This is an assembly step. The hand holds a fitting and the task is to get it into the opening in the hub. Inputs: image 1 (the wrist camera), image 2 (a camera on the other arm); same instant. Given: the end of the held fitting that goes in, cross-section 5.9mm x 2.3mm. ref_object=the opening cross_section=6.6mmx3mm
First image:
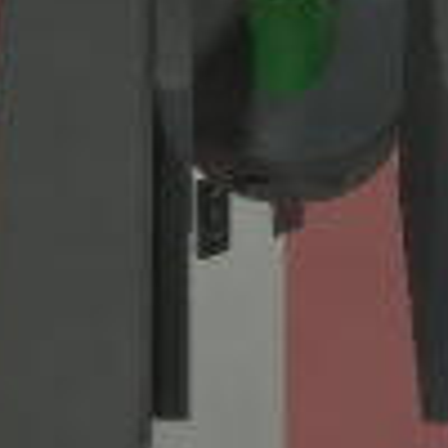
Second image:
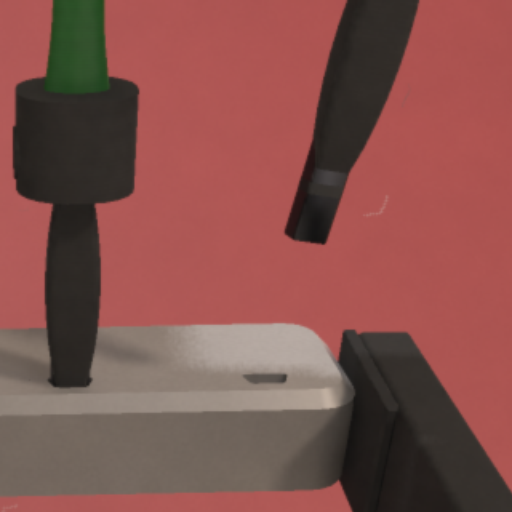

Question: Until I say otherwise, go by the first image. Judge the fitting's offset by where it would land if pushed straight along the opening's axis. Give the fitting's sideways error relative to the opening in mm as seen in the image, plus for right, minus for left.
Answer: +6.4 mm
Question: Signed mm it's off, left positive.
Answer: -6.4 mm
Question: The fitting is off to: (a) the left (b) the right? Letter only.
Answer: b
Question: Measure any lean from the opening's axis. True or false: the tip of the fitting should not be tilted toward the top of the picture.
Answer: False
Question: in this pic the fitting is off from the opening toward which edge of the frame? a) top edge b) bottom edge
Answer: a
